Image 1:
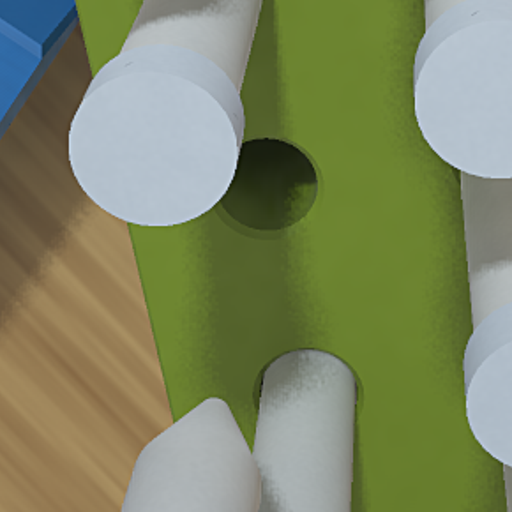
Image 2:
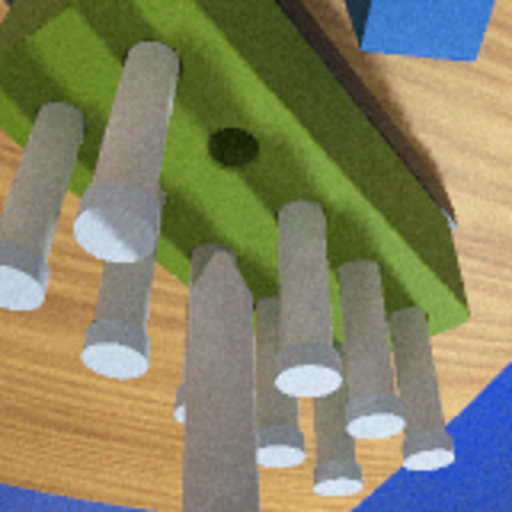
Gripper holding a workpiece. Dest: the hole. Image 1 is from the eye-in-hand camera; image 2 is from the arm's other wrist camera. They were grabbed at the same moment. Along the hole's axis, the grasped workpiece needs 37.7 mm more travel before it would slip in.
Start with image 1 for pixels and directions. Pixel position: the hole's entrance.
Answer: [266, 188]

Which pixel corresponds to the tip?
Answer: [214, 411]

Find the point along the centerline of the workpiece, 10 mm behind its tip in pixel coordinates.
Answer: [198, 476]

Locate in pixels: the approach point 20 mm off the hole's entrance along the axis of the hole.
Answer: [250, 273]

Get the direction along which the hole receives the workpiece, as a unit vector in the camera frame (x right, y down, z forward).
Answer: [0.02, -0.28, 0.96]

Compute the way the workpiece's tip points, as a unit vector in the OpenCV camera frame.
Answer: [0.05, -0.27, 0.96]

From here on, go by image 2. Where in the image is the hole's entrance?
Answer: [232, 150]

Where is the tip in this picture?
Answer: [221, 255]

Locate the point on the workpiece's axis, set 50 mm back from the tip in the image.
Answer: [220, 488]

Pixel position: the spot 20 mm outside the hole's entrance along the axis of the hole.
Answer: [228, 210]

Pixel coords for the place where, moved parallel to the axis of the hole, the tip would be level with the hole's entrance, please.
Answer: [230, 133]

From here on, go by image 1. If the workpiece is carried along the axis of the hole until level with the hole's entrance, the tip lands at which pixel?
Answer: [250, 224]

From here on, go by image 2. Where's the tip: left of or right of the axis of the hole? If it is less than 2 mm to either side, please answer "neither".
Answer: neither

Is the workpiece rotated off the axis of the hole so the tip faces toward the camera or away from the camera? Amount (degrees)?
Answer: Away, 1°

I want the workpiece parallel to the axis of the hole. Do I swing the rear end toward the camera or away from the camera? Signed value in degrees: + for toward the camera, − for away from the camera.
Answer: -1

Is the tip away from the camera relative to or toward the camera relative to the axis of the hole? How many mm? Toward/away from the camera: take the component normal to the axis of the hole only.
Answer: Toward, 5 mm

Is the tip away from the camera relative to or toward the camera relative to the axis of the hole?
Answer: Toward

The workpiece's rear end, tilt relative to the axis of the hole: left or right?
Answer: Right

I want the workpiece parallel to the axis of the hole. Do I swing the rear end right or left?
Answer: Left
